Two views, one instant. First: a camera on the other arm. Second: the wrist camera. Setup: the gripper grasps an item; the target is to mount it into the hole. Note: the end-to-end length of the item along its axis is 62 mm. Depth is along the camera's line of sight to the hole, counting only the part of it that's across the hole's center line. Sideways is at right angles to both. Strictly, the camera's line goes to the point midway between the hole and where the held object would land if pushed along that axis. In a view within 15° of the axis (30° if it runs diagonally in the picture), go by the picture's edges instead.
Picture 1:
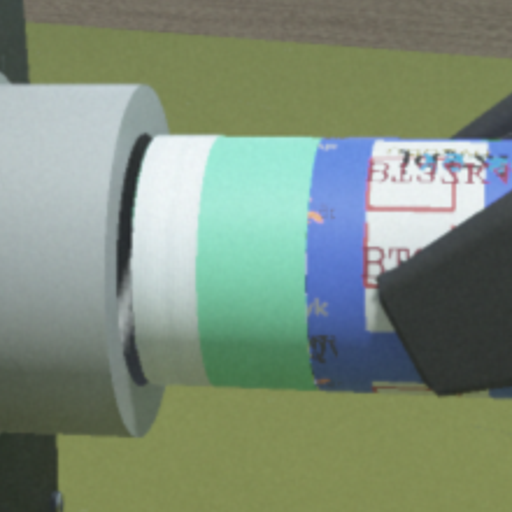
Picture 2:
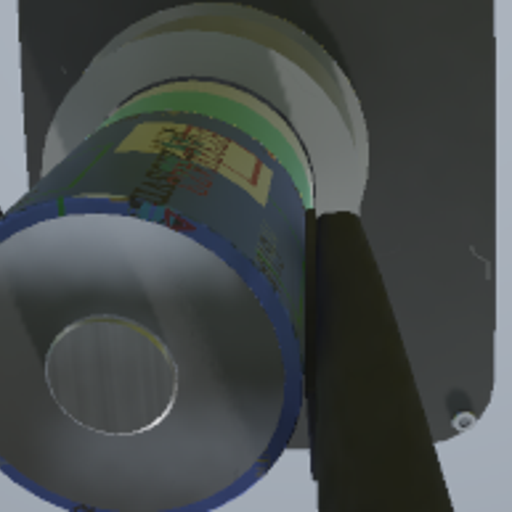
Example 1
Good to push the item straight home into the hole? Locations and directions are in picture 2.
Yes. It's lined up and straight, so slide it straight in.
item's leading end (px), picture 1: (155, 259)
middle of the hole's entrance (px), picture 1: (144, 258)
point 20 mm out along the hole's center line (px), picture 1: (291, 261)
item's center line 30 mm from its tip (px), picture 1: (378, 265)
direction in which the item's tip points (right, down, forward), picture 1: [-0.97, 0.01, 0.23]
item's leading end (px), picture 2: (197, 192)
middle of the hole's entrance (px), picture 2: (198, 189)
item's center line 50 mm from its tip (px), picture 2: (134, 325)
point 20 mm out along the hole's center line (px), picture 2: (179, 231)
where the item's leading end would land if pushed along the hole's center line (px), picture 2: (199, 189)
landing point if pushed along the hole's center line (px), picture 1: (144, 258)
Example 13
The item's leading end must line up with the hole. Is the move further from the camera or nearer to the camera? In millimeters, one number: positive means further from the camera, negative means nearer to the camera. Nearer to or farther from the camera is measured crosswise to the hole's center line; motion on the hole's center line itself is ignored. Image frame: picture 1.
0.1
